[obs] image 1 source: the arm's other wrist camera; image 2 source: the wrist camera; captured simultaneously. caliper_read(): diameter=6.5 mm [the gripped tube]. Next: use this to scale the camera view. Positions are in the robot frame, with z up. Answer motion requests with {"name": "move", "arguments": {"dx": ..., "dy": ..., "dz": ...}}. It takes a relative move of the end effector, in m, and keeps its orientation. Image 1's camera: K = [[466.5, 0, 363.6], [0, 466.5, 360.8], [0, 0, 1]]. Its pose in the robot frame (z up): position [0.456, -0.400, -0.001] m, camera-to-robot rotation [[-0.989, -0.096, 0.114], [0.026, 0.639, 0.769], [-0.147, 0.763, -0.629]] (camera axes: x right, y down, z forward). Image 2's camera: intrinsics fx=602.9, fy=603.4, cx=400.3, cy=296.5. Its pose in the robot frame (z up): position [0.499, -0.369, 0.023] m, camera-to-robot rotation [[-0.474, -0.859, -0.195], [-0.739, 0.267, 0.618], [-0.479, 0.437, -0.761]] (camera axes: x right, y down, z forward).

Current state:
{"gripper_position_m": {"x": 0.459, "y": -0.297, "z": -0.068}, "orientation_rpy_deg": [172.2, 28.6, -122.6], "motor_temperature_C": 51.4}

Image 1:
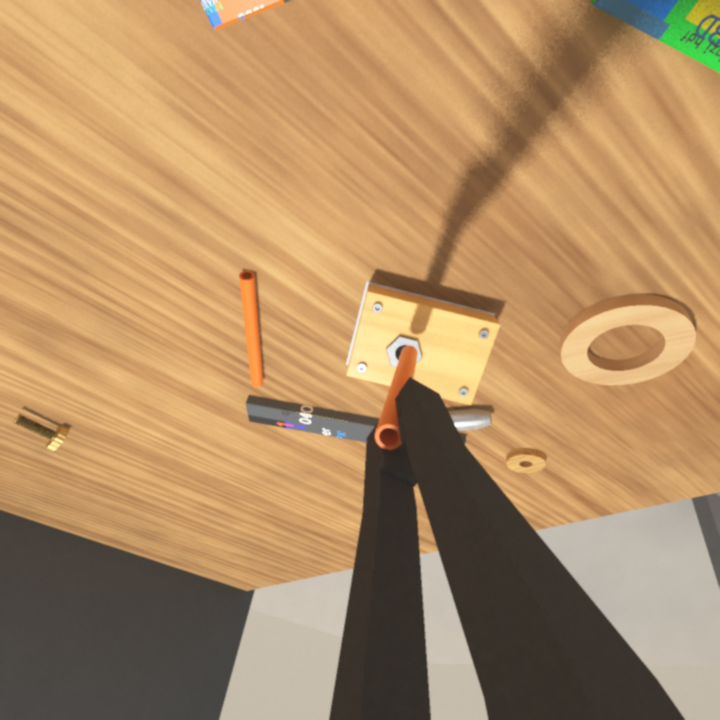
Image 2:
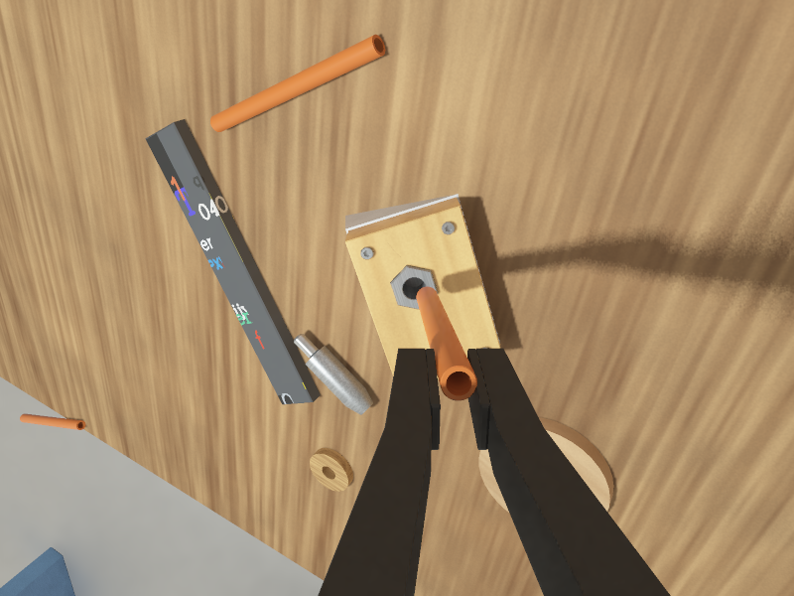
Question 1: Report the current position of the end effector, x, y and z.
{"x": 0.459, "y": -0.297, "z": -0.068}

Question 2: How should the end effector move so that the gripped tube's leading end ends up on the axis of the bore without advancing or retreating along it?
{"name": "move", "arguments": {"dx": 0.001, "dy": 0.003, "dz": 0.002}}

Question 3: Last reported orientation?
[172.2, 28.6, -122.6]

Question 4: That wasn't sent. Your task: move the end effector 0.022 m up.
{"name": "move", "arguments": {"dx": 0.000, "dy": 0.000, "dz": 0.022}}
